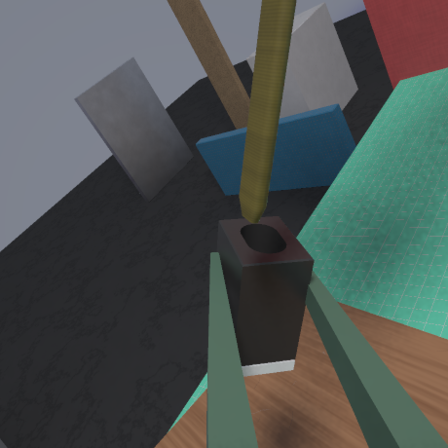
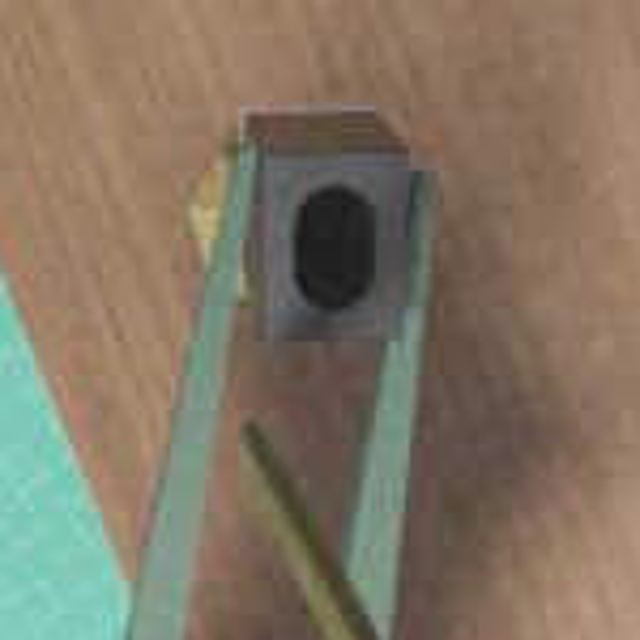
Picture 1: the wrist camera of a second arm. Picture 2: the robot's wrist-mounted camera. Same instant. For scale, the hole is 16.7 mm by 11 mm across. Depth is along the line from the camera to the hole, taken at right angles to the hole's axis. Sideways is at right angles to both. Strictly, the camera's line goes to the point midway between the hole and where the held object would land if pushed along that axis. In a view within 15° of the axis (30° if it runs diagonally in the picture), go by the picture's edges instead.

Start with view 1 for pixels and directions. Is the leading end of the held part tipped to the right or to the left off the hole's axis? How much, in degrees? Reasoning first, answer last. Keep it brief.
Leading end at (250, 218)
30 mm back along its center line: (269, 68)
If it were straight, that would be at (264, 69)
The difference has a component of 4.5 px to the right
At about 5.58 px/mm, that's 4.5 / 5.58 = 0.8 mm
Its rear end leans asin(0.8 / 30) = 2° that way, so its leading end points to the left
Answer: 2° left
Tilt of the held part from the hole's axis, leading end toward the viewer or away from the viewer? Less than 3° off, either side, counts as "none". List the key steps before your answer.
Leading end at (250, 218)
30 mm back along its center line: (269, 68)
If it were straight, that would be at (264, 69)
The difference has a component of 2.3 px away from the viewer
At about 0.81 px/mm, that's 2.3 / 0.81 = 2.8 mm
Its rear end leans asin(2.8 / 30) = 5° that way, so its leading end points toward the viewer
Answer: toward
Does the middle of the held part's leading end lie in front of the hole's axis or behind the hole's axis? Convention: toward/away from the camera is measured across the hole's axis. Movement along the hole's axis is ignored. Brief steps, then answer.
View 1: leading end at (250, 218), hole at (262, 237)
View 2: leading end at (250, 447), hole at (334, 248)
Let g be the gap along the axis, d the offset away from view 1's camera, and s the offset to the right in view 1
s ≈ -3.5 mm
In view 1 it looks 3.7 mm out along the axis: 0.87 g + 0.49 d + 0.01 s = 3.7
In view 2 it looks -20.9 mm across the axis (right is positive): 0.77 d + 0.64 s = -20.9
Solving: g = 17.9 mm, d = -24.2 mm
Answer: in front
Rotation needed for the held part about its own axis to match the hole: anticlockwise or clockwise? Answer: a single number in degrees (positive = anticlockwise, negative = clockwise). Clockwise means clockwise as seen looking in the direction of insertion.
-9
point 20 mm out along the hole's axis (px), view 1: (270, 171)
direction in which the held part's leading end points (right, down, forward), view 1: [-0.06, 0.92, 0.40]
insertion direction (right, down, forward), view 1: [-0.01, 0.88, 0.47]
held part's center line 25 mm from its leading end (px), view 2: (277, 497)
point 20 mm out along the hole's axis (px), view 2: (351, 282)
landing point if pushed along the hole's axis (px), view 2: (241, 406)
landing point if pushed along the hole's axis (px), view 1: (243, 287)
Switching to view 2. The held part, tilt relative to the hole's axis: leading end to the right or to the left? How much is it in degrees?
5° left
